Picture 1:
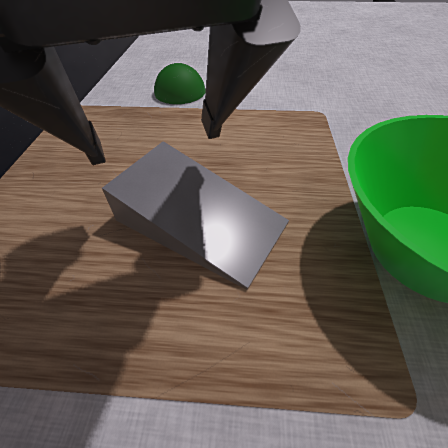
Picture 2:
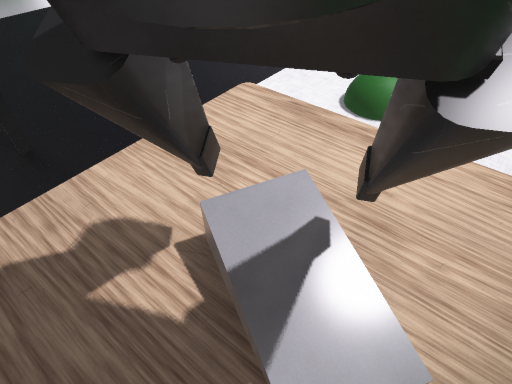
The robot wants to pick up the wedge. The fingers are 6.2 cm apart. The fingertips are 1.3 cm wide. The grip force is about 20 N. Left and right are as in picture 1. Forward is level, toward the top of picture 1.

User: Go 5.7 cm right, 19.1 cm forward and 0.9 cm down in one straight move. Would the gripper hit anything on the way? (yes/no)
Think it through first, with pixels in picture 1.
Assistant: Path of the gripper's tip: (156, 139) to (238, 45)
Height above the table: 4.8 cm to 4.0 cm
Nothing is in the way.
Answer: no
